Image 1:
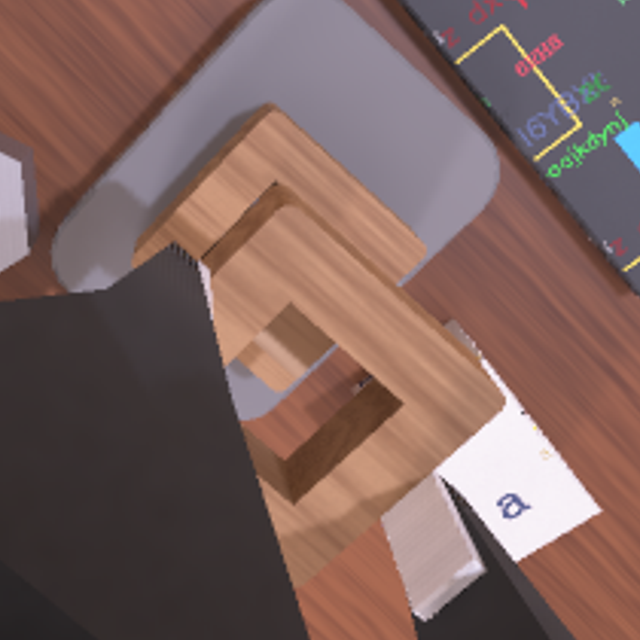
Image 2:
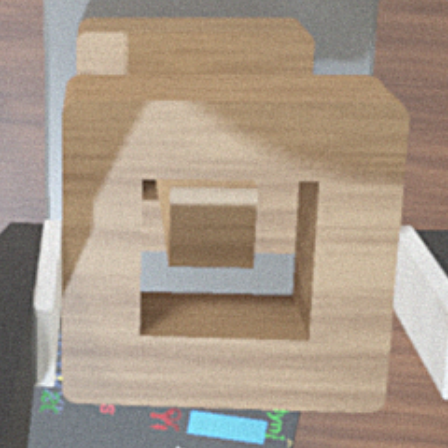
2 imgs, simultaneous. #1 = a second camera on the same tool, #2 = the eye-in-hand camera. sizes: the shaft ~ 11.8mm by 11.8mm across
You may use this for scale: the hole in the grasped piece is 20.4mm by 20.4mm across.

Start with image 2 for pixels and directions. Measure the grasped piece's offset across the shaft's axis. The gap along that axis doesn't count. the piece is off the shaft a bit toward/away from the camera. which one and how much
toward, 4.2 mm
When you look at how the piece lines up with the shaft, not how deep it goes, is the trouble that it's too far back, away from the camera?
No
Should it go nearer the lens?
No
